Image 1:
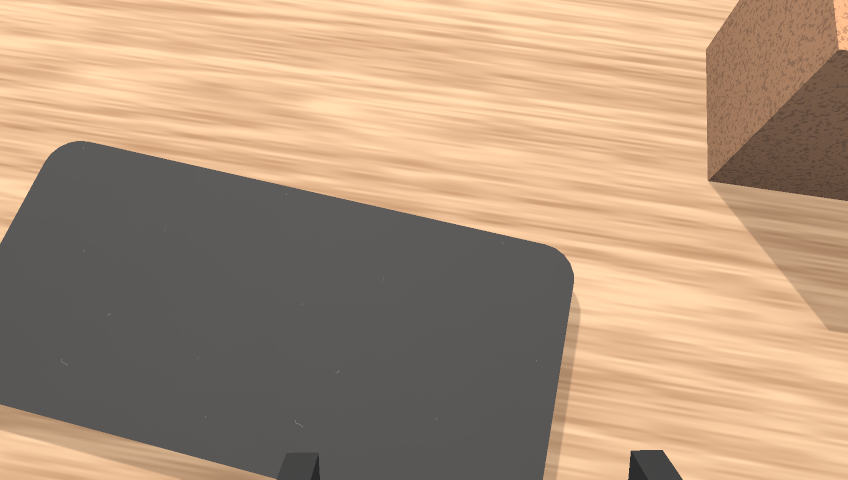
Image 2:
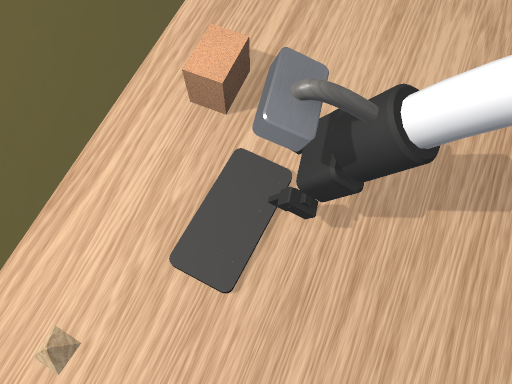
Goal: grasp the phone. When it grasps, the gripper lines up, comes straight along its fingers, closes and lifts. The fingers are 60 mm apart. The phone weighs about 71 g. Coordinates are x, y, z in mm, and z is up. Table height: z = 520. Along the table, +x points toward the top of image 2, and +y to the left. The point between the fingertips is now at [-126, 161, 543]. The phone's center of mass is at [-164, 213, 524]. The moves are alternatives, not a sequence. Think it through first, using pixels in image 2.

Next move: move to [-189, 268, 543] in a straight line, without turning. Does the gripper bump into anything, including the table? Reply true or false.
Path of the gripper's tip: [283, 175] to [174, 234]
Height above the table: 23 mm to 23 mm
Nothing is in the way.
Answer: false

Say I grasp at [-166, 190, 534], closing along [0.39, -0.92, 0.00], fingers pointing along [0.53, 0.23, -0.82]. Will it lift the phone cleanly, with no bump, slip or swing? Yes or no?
Open fingertips: [227, 226] and [282, 204]
Their height above the table: 14 mm
Way in: a finger hits the phone at [229, 236].
Answer: No

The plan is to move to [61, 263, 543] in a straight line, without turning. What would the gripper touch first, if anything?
Path of the gripper's tip: [283, 175] to [194, 36]
Height above the table: 23 mm to 23 mm
After 100 mm, a finger hits the box at [238, 72].
Answer: The box

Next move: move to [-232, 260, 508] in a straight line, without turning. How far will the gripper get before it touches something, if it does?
Path of the gripper's tip: [283, 175] to [185, 286]
Height above the table: 23 mm to -12 mm
After 36 mm, a finger hits the phone at [275, 178].
Answer: About 36 mm
